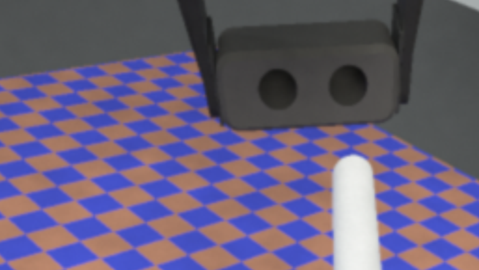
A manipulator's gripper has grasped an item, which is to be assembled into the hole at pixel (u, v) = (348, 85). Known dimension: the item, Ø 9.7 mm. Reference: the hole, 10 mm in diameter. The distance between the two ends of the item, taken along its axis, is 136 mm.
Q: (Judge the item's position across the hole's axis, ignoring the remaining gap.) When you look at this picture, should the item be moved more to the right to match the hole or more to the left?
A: right

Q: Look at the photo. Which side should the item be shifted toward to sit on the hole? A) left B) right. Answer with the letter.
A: B

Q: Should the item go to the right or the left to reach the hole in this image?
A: The right

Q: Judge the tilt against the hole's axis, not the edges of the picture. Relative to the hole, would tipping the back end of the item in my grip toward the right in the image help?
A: Yes

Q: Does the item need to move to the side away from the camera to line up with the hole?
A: No

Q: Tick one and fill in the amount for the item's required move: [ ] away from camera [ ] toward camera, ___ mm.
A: Toward camera, 8.7 mm

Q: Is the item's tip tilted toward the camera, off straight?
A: No.

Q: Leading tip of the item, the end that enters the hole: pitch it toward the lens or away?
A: Toward the lens

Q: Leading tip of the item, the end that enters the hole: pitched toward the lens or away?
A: Away
